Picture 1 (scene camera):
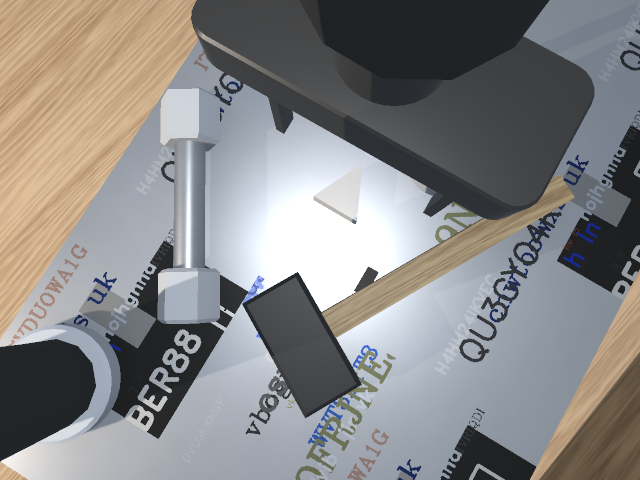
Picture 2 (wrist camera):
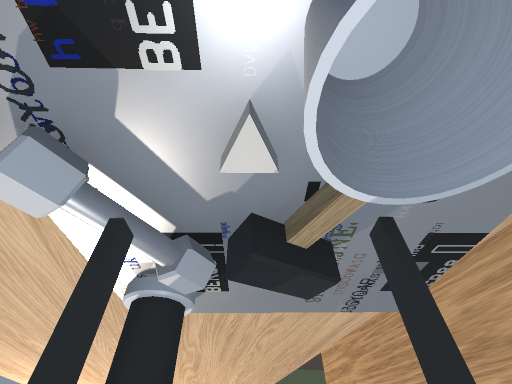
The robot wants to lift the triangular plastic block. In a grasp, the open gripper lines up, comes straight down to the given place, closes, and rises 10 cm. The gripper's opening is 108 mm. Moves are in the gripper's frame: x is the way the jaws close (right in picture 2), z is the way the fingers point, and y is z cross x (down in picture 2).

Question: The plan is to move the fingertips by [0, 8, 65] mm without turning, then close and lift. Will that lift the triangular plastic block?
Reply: Yes

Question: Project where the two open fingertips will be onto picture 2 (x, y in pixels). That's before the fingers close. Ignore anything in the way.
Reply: [167, 150] and [334, 150]

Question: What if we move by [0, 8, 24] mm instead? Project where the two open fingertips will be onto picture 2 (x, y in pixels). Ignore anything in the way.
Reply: [150, 197] and [353, 196]

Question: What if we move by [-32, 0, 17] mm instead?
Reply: [75, 196] and [296, 195]

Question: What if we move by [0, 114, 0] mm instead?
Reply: [181, 316] and [323, 315]

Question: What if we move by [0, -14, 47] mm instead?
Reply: [150, 138] and [352, 138]

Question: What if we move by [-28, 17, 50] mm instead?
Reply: [120, 177] and [293, 177]

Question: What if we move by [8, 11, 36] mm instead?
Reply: [171, 186] and [358, 185]

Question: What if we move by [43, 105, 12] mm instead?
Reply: [238, 295] and [378, 294]

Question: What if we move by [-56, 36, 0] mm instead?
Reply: [48, 265] and [249, 264]
